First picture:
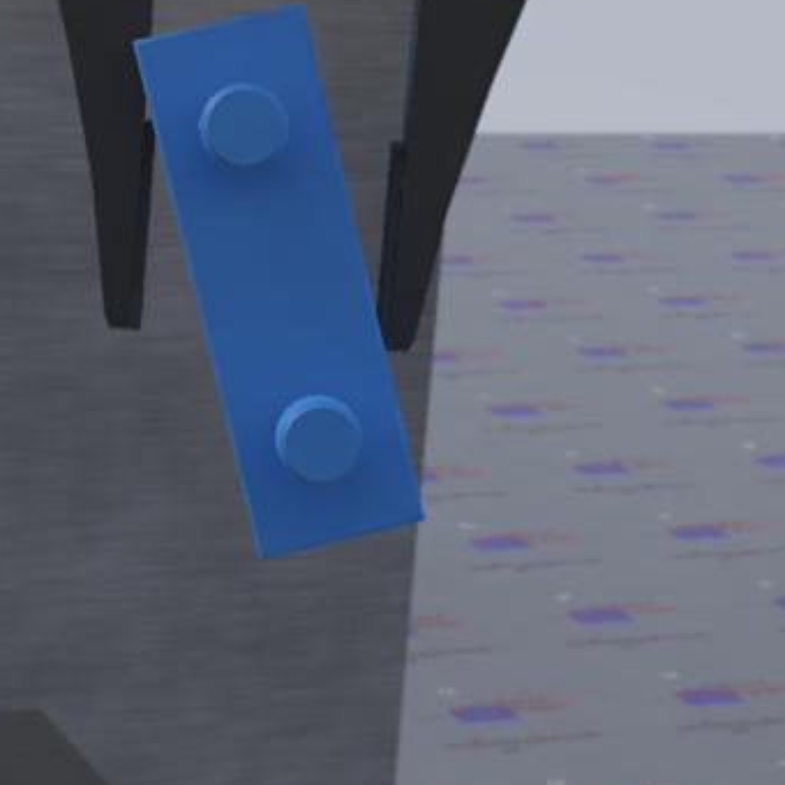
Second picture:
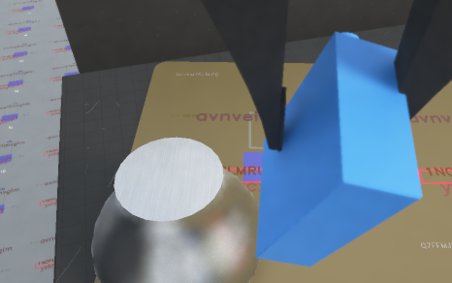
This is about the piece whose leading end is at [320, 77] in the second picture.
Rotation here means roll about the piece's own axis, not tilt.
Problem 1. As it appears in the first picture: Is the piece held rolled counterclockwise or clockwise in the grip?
Counterclockwise
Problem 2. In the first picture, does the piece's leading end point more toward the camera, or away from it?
Toward
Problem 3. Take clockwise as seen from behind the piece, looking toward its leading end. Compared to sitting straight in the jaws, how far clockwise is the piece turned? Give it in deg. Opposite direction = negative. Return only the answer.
+18
